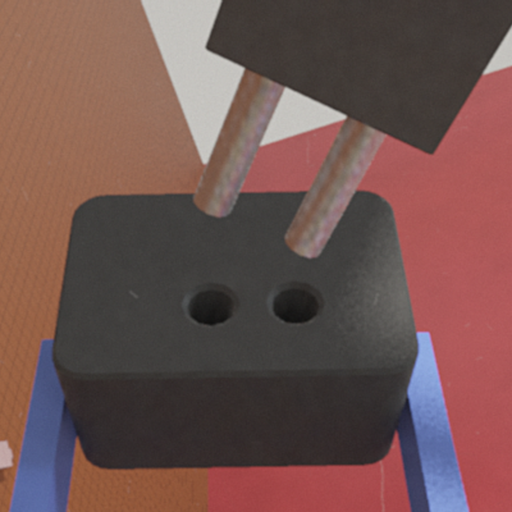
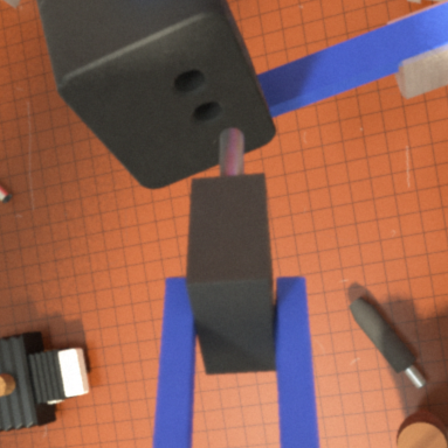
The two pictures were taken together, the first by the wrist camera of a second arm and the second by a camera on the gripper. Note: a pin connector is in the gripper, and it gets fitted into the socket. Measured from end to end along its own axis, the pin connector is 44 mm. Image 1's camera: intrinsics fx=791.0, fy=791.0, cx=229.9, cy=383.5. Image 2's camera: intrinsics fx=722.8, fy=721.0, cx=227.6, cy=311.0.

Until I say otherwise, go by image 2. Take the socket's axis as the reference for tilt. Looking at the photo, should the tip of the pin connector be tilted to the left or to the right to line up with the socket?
To the left.
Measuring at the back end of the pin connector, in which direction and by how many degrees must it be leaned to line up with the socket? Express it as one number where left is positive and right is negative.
-11.6°
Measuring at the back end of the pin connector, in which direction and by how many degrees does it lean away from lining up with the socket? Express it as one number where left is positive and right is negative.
+11.6°
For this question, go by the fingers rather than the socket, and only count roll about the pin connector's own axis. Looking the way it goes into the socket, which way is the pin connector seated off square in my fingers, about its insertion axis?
Counterclockwise
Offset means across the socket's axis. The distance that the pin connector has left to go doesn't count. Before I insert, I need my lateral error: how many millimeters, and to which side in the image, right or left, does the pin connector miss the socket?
3 mm, right
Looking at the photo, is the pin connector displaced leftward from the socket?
No
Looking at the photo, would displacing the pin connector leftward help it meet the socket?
Yes
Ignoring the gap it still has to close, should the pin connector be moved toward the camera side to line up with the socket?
No
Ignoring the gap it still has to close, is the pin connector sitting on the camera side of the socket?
Yes
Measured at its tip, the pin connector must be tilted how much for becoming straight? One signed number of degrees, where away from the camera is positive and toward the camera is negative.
-20.8°
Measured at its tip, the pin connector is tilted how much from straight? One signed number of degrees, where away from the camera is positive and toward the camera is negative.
+20.8°
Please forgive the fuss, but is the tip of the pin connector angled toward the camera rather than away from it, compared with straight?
No
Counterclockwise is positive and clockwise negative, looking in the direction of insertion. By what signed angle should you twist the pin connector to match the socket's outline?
+13.6°
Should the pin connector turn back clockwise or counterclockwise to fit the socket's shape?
counterclockwise
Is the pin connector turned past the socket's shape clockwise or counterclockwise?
clockwise
